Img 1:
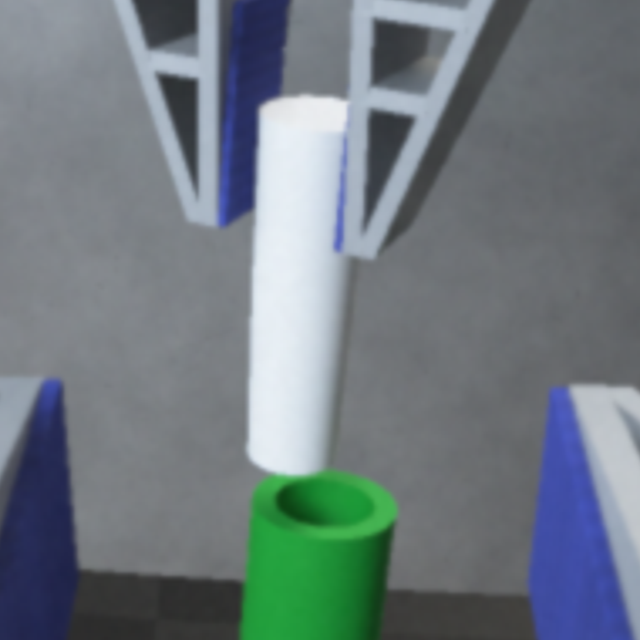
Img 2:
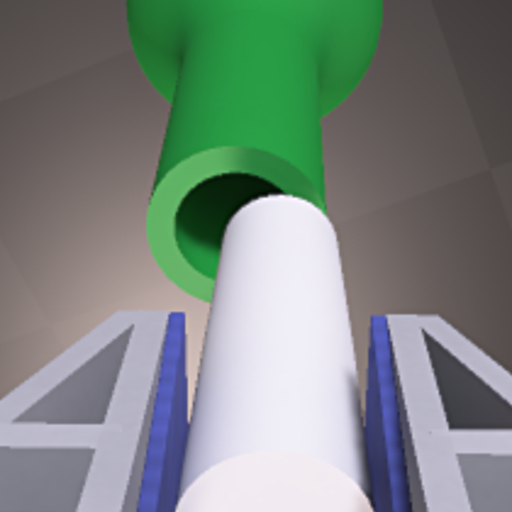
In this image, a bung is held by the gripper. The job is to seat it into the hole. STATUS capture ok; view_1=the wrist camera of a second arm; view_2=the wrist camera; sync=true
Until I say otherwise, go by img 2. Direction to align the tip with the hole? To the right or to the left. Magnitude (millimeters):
4.3 mm left
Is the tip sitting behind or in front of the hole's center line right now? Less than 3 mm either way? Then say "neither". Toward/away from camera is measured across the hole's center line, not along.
neither
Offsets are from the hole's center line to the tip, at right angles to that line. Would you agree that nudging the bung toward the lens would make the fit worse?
Yes
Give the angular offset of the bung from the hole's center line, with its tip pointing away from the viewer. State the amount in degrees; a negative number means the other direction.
3
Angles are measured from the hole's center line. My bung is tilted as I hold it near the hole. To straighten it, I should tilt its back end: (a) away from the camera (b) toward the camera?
a
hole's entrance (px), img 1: (324, 502)
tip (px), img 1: (292, 452)
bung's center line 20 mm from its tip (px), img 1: (303, 302)
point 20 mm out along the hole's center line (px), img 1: (340, 354)
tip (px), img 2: (280, 248)
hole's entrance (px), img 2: (236, 229)
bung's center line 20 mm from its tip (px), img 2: (278, 353)
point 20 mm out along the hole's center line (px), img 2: (228, 337)
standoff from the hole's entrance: 6.5 mm
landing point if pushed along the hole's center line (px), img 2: (280, 217)
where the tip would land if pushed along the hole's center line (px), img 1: (288, 498)
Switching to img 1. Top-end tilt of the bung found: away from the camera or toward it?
The top end is tilted 3° toward the camera.
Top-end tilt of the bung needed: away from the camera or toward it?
The top end needs tilting 3° away from the camera.
